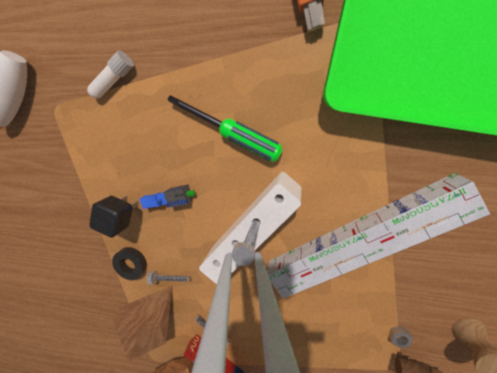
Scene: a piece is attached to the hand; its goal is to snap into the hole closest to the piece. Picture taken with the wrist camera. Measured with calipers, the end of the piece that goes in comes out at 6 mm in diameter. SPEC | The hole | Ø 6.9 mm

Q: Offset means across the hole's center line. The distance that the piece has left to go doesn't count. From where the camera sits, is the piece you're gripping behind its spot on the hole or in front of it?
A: Behind
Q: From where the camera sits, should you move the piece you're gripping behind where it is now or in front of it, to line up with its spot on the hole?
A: In front
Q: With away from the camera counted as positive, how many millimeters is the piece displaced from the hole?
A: 1.7 mm
